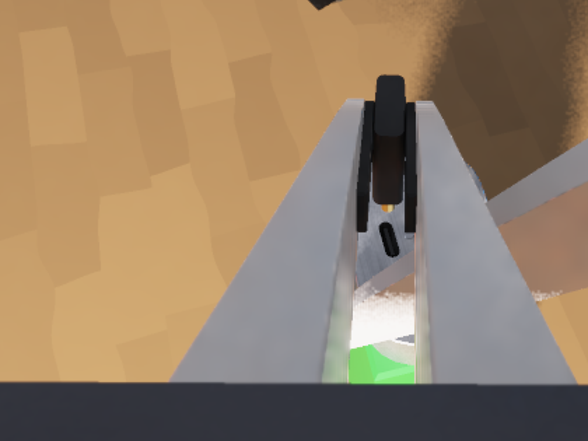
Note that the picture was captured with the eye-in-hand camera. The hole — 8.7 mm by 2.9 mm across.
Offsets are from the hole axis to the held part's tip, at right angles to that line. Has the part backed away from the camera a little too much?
No
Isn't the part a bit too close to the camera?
Yes
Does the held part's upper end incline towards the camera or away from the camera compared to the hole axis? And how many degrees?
0°
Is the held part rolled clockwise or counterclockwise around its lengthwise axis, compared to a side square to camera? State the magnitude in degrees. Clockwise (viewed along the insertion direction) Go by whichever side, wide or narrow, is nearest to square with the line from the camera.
0°
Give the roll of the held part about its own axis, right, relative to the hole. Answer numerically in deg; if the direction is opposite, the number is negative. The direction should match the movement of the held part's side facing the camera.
-15
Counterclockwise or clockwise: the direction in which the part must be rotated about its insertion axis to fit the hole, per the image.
counterclockwise
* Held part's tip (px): (388, 194)
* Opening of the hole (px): (389, 239)
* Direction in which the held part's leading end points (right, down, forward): [-0.09, 0.59, 0.80]
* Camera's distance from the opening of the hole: 19.6 cm
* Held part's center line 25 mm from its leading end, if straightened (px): (389, 107)
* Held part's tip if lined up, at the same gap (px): (390, 184)
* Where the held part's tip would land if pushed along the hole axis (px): (387, 248)
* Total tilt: 0°
